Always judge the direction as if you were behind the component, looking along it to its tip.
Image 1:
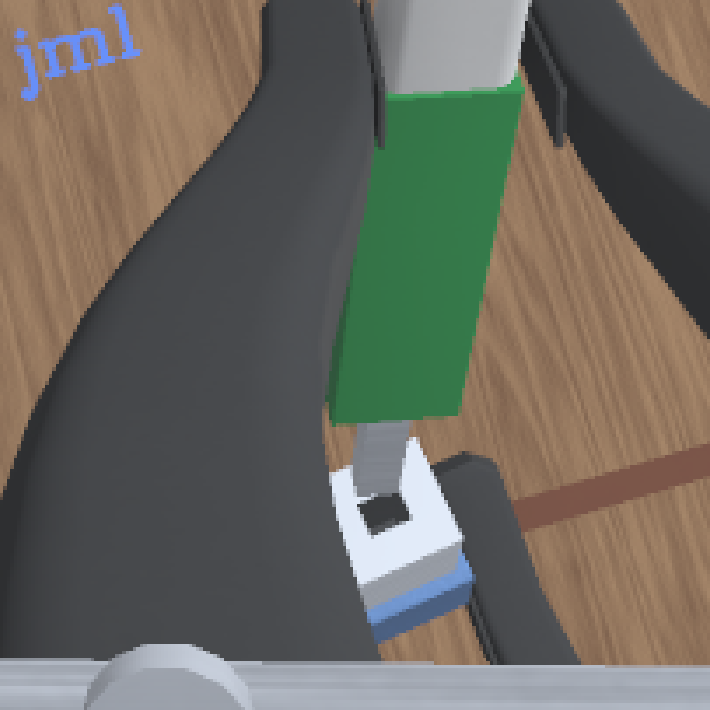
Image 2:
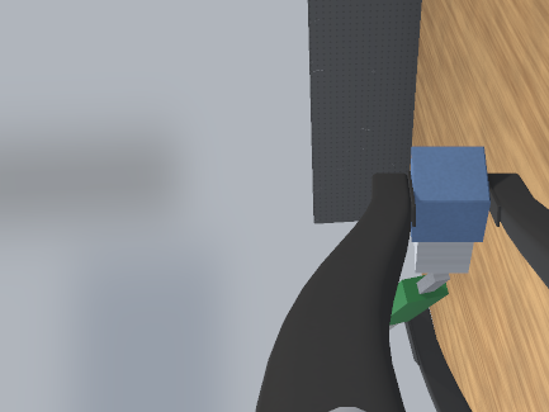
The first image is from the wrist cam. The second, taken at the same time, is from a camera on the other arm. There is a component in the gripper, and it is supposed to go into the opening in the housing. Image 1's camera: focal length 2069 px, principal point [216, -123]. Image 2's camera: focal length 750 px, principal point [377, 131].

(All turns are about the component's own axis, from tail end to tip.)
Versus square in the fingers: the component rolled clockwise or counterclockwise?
Counterclockwise

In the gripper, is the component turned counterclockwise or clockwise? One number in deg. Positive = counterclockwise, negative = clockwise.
8
